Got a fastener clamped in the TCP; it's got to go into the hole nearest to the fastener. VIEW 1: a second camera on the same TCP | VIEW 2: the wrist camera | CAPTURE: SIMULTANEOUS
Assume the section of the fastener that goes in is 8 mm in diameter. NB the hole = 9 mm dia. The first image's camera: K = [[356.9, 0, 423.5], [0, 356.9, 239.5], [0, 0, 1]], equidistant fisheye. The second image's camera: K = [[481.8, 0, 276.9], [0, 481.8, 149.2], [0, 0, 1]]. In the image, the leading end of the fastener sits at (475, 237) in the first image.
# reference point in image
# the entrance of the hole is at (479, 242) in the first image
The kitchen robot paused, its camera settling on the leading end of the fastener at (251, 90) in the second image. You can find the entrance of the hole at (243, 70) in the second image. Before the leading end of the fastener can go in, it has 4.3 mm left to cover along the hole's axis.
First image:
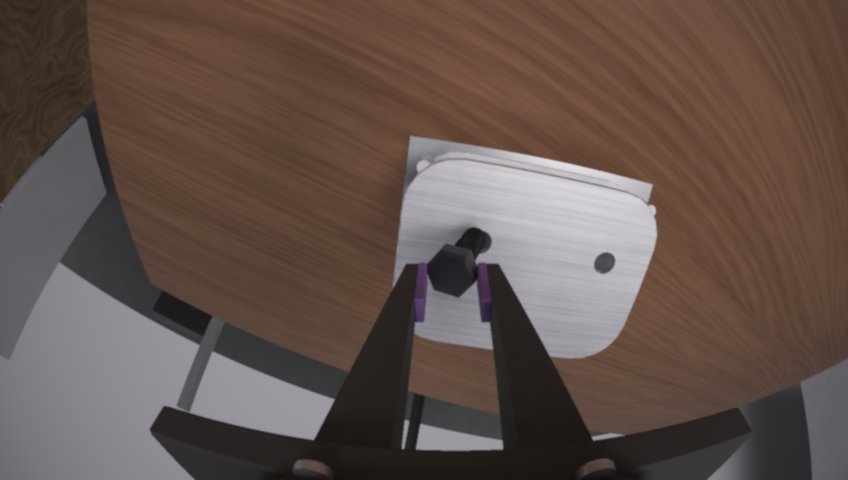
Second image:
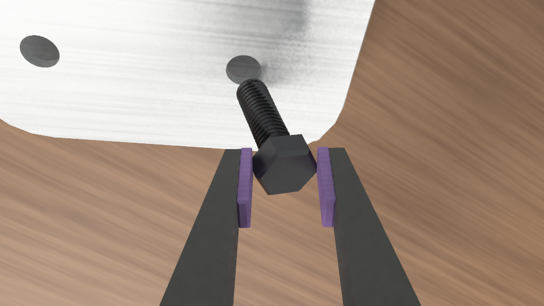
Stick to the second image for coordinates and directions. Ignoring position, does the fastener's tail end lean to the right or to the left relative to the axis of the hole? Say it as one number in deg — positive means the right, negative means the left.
14
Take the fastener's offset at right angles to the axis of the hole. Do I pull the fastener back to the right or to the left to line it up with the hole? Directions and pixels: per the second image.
left
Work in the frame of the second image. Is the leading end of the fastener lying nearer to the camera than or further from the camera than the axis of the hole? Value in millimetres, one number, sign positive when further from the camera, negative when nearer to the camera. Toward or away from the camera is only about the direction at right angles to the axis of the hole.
3
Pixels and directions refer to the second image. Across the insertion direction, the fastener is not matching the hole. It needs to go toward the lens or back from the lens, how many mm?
Toward the lens, 3 mm.
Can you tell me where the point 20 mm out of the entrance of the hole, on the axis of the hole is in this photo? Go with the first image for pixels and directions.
(481, 266)
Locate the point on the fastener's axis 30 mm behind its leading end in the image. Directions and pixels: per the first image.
(449, 274)
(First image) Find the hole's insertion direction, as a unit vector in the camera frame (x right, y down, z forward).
[0.11, -0.36, 0.93]
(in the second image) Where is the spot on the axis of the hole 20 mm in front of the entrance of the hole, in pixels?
(244, 120)
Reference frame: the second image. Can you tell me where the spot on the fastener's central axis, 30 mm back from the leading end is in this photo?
(288, 174)
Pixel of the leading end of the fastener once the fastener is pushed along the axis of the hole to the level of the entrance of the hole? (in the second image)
(250, 80)
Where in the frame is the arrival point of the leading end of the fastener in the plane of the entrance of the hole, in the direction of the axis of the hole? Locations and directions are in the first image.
(474, 233)
